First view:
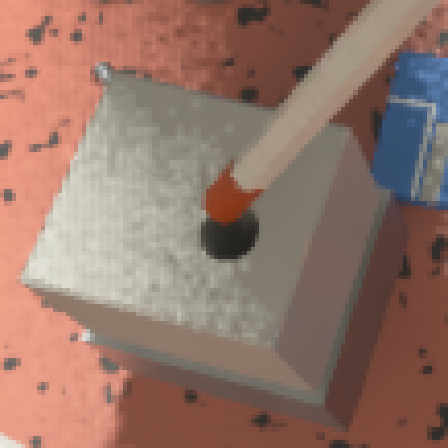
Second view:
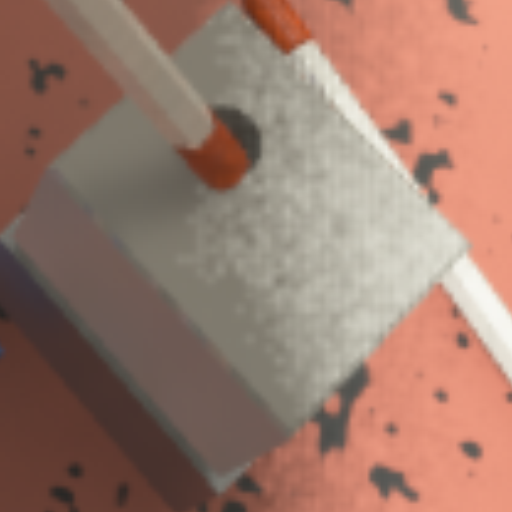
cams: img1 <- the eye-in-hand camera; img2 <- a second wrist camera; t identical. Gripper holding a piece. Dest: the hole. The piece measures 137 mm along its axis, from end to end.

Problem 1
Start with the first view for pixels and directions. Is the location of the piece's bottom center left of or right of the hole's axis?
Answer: left

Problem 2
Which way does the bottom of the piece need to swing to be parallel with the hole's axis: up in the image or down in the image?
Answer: up

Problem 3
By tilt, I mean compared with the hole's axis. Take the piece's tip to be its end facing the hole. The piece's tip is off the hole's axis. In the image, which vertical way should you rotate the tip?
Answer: Up

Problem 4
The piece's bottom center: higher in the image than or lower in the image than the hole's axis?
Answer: higher

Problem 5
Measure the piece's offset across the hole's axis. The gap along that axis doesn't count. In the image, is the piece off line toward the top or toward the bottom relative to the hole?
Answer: Toward the top

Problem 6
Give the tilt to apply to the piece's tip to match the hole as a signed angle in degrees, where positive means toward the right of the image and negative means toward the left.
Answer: +31°
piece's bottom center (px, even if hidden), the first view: (221, 204)
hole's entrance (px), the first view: (229, 232)
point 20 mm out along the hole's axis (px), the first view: (201, 197)
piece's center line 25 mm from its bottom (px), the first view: (278, 141)
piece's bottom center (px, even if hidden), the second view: (225, 168)
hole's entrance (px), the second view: (227, 140)
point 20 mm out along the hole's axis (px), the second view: (261, 96)
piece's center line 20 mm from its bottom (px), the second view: (171, 104)
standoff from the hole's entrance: 1.5 mm
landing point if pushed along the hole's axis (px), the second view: (222, 171)
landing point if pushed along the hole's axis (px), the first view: (223, 207)

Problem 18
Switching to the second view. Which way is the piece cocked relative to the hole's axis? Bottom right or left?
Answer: right

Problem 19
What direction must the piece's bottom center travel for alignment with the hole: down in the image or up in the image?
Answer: up

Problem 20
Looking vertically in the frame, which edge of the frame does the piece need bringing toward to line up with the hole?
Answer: The top edge
